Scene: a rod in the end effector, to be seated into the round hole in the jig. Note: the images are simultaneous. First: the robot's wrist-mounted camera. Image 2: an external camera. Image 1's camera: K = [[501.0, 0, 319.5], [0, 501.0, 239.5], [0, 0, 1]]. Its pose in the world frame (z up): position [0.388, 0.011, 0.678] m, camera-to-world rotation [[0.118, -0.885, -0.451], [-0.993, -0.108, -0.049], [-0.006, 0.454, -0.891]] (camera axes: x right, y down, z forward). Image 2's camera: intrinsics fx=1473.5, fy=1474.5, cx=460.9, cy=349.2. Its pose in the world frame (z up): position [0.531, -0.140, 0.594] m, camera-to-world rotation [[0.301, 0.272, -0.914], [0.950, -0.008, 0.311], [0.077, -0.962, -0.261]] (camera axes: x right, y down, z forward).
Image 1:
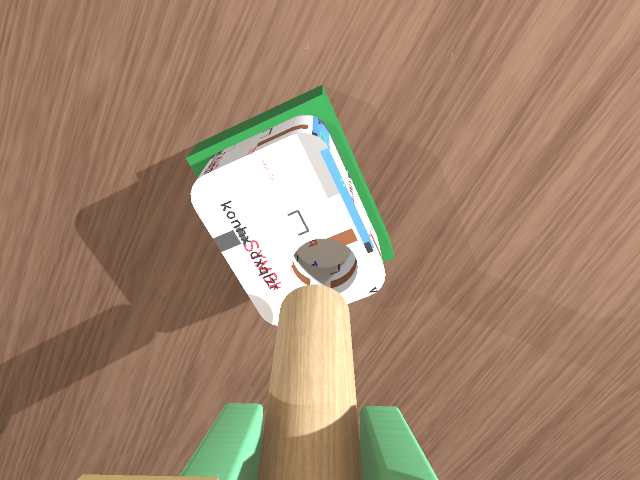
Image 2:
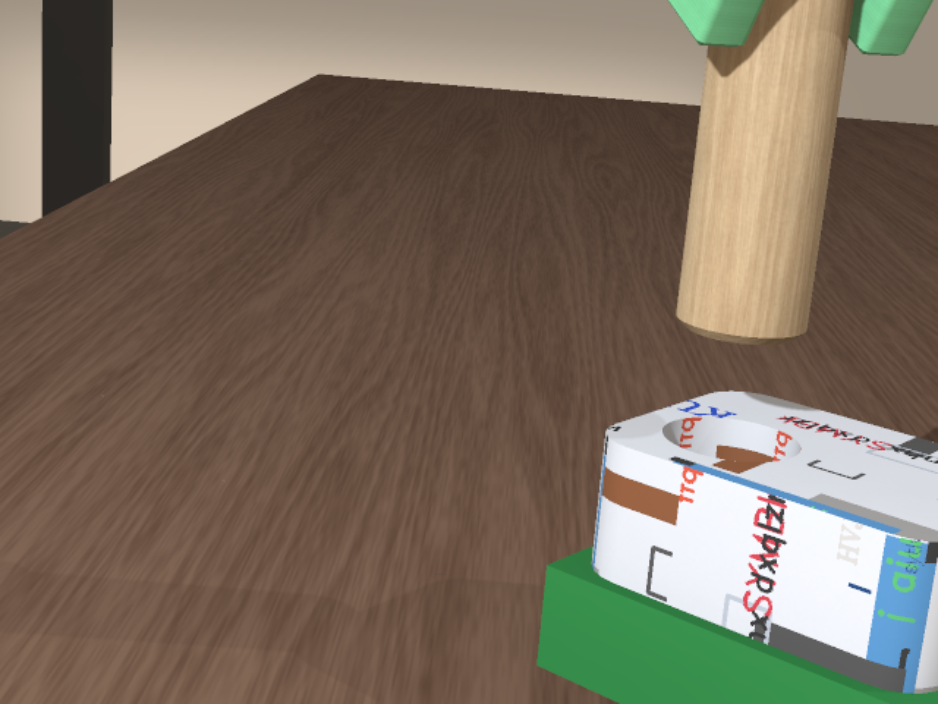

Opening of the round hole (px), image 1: (324, 268)
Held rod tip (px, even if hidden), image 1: (314, 311)
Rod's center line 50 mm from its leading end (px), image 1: (311, 415)
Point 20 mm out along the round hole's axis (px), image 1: (324, 296)
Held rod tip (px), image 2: (739, 330)
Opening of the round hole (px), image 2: (731, 438)
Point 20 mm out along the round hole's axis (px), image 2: (744, 339)
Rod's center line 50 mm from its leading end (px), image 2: (773, 71)
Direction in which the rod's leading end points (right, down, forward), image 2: [-0.08, 0.96, 0.26]
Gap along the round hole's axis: 20 mm
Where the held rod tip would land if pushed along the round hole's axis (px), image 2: (727, 427)
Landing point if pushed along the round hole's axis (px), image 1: (315, 282)
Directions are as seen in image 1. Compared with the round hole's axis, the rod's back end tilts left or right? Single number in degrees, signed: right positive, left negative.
0
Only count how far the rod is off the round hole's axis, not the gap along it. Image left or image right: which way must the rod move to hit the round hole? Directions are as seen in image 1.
Image right
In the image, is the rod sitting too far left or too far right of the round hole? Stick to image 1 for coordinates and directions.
Left
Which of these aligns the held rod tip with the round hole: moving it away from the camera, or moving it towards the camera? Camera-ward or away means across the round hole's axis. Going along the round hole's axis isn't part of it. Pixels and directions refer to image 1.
Towards
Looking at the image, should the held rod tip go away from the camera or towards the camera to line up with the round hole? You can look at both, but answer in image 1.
Towards
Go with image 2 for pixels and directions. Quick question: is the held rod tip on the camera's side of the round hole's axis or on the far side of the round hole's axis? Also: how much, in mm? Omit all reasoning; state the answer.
Far side, 7 mm
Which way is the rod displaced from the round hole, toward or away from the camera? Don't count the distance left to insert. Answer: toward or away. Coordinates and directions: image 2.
away
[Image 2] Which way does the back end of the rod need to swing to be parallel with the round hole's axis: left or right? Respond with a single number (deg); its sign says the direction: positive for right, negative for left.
0
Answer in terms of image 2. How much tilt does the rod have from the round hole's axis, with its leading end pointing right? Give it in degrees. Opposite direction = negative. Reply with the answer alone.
0
